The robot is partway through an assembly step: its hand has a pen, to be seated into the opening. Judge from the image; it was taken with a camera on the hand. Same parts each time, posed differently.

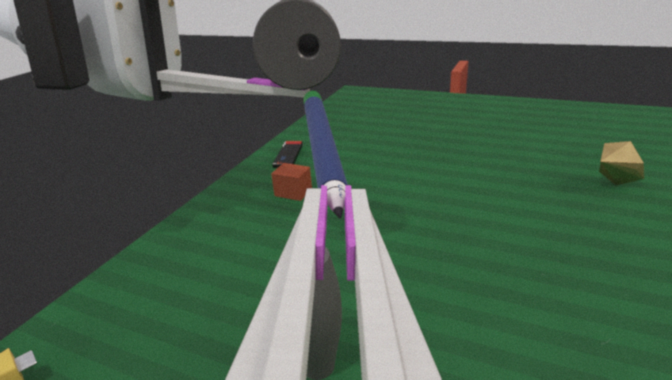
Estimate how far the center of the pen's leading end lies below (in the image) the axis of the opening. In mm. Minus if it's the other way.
28.3
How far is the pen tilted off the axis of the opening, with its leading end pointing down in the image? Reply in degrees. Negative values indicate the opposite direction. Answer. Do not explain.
-1
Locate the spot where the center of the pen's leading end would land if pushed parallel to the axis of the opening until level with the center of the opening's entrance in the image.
(312, 97)

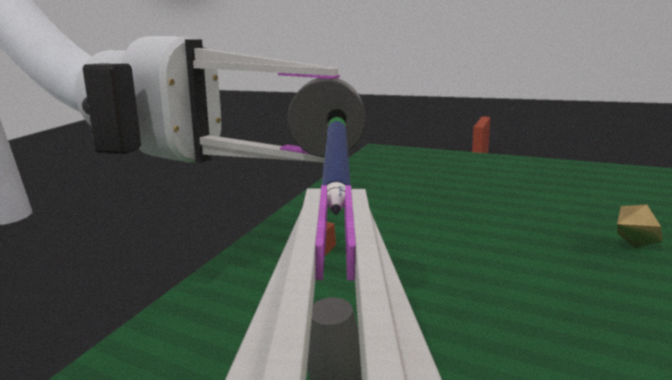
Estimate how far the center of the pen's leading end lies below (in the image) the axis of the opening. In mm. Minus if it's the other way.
0.0
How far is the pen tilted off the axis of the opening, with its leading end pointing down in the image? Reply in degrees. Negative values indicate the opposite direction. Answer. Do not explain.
0
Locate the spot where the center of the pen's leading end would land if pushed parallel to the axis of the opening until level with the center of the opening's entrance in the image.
(336, 120)

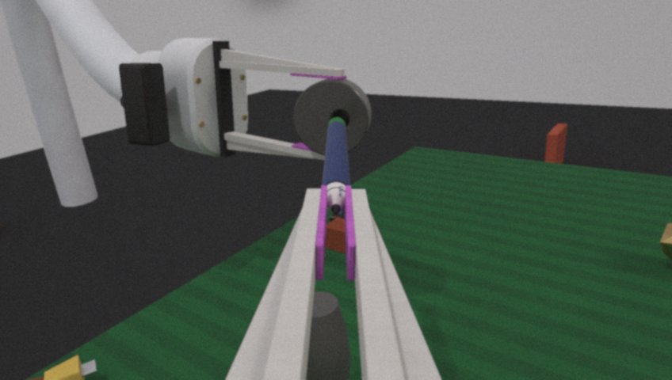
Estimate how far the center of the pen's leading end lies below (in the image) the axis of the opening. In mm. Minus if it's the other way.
-1.0
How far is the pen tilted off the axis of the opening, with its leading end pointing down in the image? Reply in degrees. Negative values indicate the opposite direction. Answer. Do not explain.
0
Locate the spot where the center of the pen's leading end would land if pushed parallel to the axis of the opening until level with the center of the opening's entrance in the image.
(343, 118)

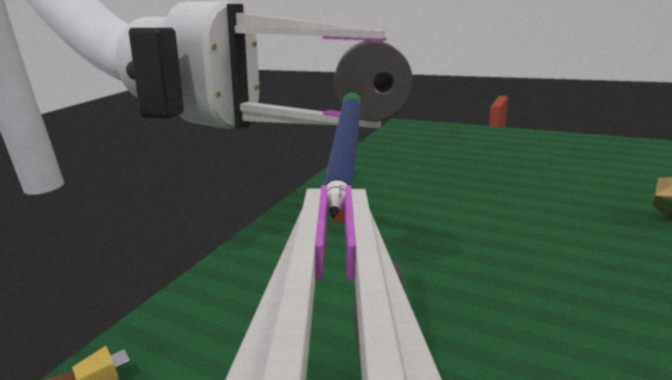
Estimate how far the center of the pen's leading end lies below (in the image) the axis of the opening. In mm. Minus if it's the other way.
6.3
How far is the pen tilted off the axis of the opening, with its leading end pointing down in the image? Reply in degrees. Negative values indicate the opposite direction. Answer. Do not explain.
-4
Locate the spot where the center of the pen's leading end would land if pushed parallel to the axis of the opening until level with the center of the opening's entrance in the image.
(352, 93)

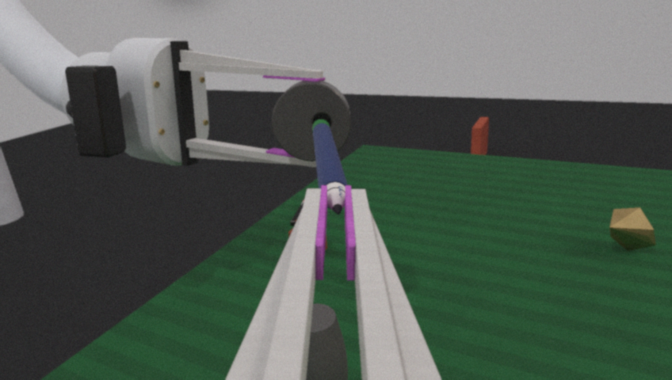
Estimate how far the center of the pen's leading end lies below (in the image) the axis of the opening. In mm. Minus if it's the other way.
-0.1
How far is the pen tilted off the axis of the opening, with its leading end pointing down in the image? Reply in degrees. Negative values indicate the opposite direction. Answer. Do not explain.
1
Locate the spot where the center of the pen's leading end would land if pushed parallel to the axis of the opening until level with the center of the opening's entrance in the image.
(321, 123)

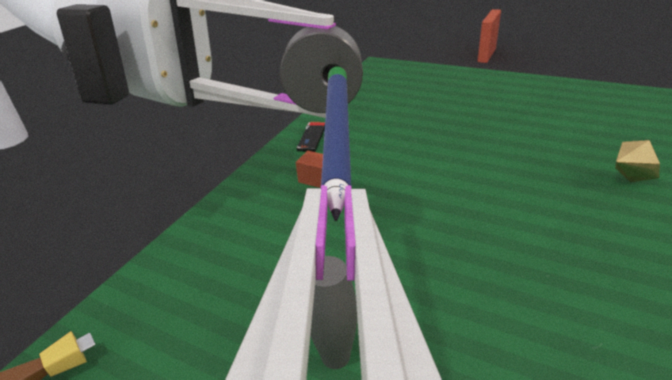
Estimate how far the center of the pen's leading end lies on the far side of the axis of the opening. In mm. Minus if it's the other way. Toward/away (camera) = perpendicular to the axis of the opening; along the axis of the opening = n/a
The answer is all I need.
-4.3
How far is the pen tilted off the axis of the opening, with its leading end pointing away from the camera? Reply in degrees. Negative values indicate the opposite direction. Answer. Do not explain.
0
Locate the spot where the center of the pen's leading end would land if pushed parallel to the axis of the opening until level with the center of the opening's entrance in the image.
(337, 68)

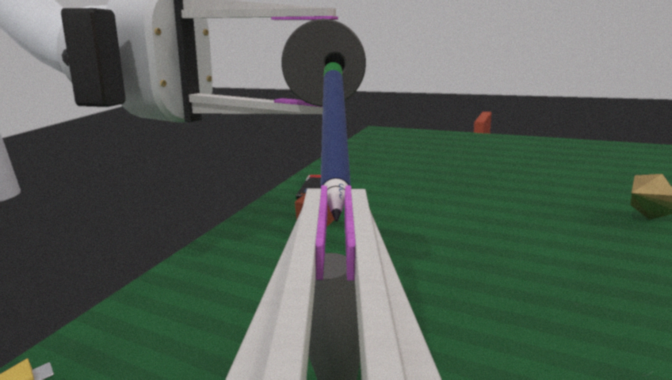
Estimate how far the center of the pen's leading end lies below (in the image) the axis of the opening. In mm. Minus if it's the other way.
2.9
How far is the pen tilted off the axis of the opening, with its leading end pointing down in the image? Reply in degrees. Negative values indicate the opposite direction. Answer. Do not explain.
-14
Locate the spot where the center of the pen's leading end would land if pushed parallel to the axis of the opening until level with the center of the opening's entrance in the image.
(333, 69)

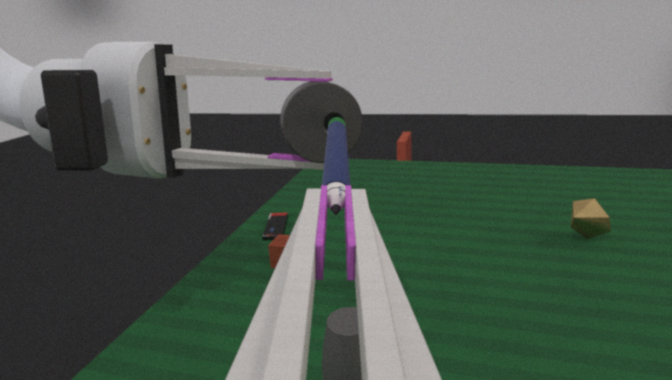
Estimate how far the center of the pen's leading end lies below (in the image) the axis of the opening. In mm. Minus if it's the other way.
-0.2
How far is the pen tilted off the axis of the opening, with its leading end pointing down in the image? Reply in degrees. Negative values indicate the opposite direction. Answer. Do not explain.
-2
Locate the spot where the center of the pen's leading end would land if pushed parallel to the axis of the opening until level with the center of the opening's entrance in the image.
(334, 123)
